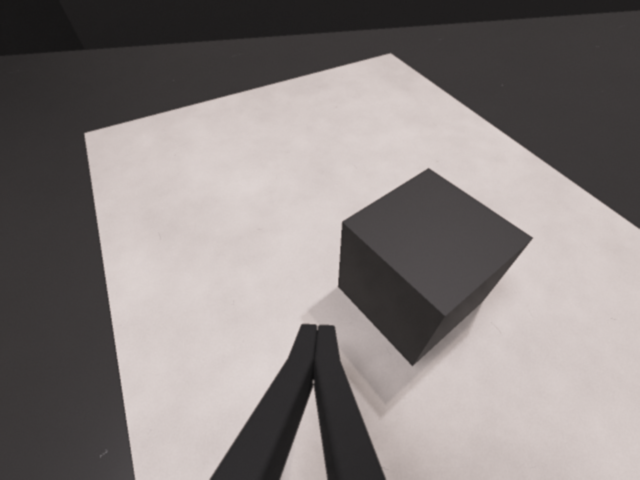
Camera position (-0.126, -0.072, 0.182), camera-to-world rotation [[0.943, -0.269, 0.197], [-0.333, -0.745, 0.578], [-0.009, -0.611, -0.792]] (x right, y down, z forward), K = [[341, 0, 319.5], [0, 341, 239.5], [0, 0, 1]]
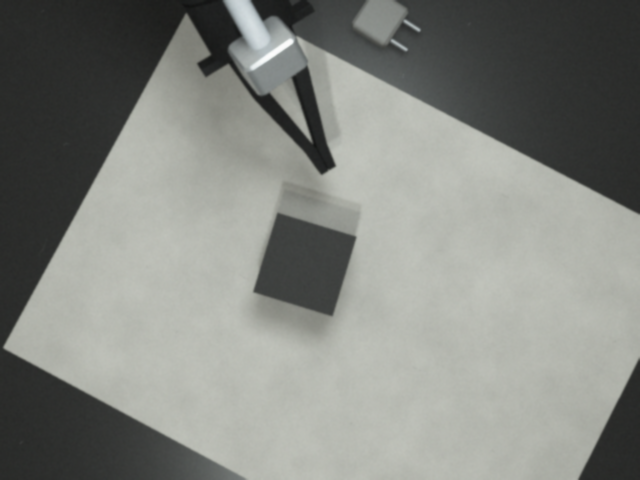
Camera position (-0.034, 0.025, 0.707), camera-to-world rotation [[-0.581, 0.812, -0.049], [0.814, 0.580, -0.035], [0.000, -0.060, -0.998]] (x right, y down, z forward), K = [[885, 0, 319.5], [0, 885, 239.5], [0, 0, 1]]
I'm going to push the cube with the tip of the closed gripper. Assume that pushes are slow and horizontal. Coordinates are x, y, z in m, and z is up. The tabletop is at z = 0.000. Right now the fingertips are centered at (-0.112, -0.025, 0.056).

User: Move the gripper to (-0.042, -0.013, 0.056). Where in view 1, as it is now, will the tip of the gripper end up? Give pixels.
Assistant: (456, 263)

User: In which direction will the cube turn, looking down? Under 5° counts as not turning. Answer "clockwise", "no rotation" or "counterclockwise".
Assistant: counterclockwise

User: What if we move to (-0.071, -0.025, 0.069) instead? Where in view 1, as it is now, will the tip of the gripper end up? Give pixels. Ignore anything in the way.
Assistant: (419, 290)

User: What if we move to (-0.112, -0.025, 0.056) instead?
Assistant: (316, 337)

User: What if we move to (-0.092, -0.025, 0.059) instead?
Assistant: (364, 320)

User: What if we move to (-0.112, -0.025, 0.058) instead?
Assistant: (317, 337)
